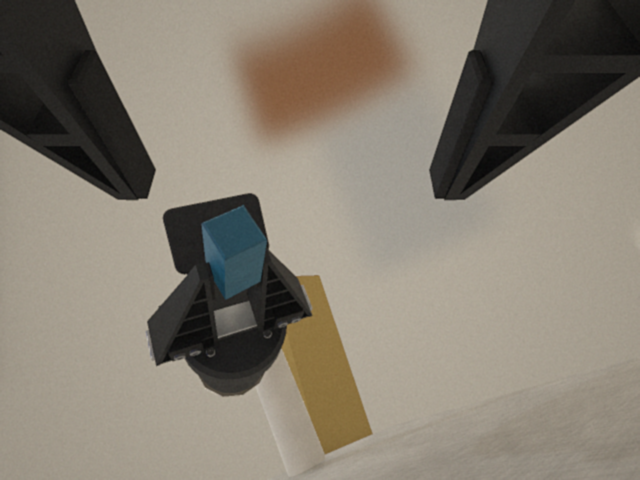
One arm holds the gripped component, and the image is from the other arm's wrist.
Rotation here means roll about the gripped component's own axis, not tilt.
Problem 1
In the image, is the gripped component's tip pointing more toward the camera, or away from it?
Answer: toward

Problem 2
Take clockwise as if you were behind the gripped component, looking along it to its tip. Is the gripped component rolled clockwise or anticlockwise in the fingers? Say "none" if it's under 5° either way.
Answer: clockwise

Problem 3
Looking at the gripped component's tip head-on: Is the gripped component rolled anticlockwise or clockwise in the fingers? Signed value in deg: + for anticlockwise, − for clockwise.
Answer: 13.1
